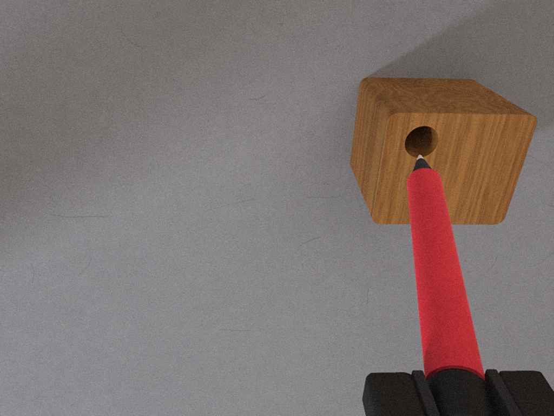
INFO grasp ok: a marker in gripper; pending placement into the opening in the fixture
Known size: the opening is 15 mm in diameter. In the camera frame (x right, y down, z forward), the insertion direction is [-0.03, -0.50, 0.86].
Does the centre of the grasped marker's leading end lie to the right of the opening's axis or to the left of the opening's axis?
Left
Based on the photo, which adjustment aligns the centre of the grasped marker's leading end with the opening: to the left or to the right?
Right
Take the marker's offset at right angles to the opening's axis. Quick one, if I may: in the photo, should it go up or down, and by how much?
Down, 1 mm
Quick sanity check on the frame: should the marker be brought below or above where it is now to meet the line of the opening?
Below
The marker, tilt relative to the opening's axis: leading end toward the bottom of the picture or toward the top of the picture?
Up
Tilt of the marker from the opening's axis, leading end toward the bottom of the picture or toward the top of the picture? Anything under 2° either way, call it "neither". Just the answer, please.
Up
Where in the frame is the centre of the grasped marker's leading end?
(419, 156)
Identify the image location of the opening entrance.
(421, 142)
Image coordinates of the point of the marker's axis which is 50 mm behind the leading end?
(431, 229)
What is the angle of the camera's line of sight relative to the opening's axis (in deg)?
29°
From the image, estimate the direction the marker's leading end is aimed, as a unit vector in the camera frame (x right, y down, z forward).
[0.19, -0.56, 0.80]
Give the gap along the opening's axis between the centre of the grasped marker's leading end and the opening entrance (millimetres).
19 mm
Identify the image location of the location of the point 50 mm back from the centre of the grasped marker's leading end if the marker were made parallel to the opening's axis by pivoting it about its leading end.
(470, 221)
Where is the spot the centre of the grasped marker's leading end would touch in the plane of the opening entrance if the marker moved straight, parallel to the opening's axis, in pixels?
(406, 139)
